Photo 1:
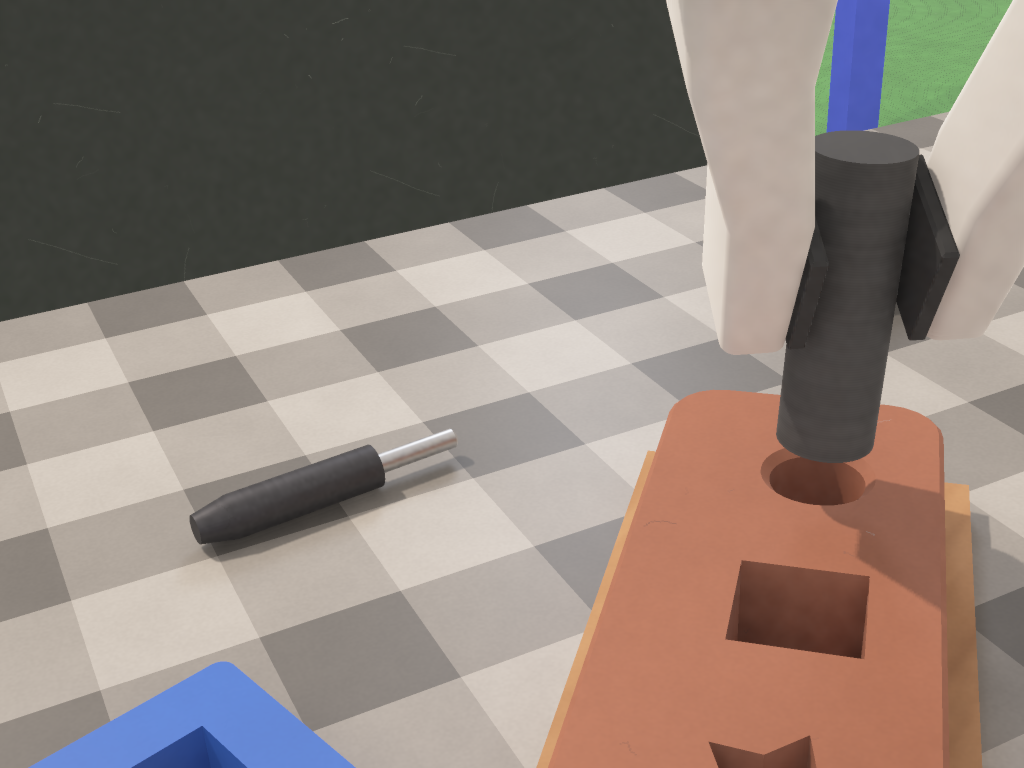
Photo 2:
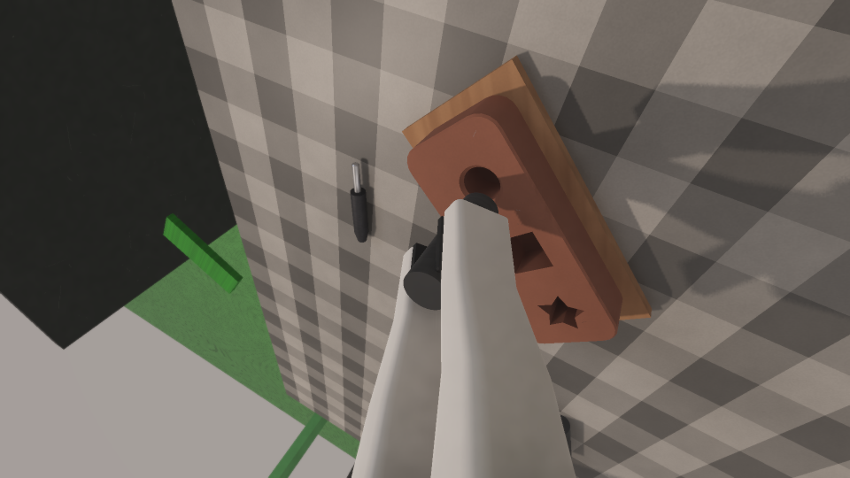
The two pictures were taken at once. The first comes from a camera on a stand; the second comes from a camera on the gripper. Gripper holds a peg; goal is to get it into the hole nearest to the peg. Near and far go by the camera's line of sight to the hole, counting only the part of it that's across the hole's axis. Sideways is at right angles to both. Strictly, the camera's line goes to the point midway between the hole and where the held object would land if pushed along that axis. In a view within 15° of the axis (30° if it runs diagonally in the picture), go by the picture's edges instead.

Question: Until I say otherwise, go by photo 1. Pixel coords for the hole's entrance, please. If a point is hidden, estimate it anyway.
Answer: (817, 473)
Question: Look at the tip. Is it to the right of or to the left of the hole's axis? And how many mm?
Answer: Right, 0.6 mm
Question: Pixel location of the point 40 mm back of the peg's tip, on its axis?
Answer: (858, 187)
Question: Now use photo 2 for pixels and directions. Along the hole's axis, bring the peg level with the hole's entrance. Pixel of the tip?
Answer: (488, 196)
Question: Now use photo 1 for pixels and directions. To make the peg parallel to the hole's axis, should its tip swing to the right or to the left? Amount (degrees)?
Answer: Right, 2 deg
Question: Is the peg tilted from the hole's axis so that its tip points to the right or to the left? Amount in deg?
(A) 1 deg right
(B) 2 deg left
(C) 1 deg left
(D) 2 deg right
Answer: B
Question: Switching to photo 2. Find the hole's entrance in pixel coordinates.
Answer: (480, 186)
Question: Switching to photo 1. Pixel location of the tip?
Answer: (824, 437)
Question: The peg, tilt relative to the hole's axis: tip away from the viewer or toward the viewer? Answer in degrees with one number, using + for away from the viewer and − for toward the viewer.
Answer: -1
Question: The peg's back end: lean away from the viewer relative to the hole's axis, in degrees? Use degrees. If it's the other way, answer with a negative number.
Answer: +1
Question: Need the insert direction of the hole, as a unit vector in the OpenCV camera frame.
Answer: [0.04, 0.88, 0.48]
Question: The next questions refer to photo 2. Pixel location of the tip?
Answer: (479, 209)
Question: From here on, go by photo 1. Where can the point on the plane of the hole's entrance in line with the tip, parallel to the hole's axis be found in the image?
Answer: (820, 491)
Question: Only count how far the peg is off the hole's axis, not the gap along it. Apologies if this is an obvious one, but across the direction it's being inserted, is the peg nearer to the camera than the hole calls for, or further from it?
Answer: nearer
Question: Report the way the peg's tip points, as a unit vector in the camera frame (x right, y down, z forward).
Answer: [0.00, 0.88, 0.47]
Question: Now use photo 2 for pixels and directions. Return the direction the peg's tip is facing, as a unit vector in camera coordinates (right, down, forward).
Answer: [0.44, -0.57, 0.70]
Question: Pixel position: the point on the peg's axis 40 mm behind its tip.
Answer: (433, 278)
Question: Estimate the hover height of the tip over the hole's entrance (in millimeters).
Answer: 9.8 mm
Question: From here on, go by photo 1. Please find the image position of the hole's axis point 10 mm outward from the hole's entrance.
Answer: (822, 419)
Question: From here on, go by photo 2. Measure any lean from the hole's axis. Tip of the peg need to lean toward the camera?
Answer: Yes
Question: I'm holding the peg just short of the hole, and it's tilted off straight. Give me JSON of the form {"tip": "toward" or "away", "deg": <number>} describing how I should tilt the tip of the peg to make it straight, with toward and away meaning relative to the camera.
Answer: {"tip": "toward", "deg": 3}
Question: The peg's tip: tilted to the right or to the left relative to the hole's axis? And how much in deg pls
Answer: 0 deg
